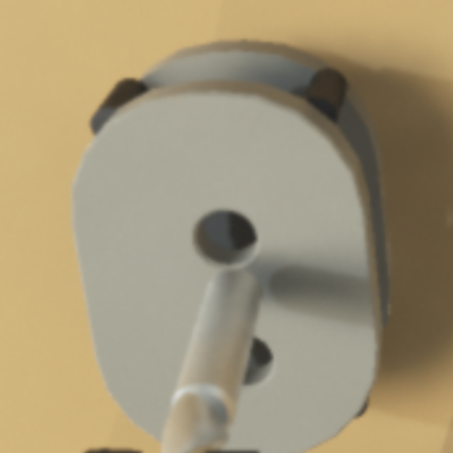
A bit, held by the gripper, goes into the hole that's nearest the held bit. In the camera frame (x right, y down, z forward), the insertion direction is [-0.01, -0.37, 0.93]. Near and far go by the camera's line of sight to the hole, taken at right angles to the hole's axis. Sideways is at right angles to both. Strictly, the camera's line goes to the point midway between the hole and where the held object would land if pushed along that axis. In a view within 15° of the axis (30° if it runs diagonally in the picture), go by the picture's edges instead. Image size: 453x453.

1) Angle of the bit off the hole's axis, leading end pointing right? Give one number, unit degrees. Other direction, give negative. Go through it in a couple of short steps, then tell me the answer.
Leading end at (235, 291)
30 mm back along its center line: (201, 417)
If it were straight, that would be at (185, 417)
The difference has a component of 14.4 px right
At about 9.32 px/mm, that's 14.4 / 9.32 = 1.5 mm
Its tail end leans asin(1.5 / 30) = 3° that way, so its leading end points left
Final answer: -3
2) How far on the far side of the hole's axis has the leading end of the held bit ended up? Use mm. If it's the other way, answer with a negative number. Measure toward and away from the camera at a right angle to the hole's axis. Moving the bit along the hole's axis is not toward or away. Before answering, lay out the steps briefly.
Leading end at (235, 291), hole at (226, 239)
Gap along the axis ≈ 4.0 mm
Pushed straight in, it lands at (241, 276)
Its miss has a component of 29.5 px farther from the camera
Scale that way ≈ 6.95 px/mm
Offset = 29.5 / 6.95 = 4.2 mm
Final answer: 4.2
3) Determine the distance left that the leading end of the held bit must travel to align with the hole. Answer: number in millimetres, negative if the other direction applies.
3.6
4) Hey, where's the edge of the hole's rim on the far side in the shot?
(216, 264)
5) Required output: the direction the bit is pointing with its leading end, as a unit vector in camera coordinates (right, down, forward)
[-0.07, -0.37, 0.93]
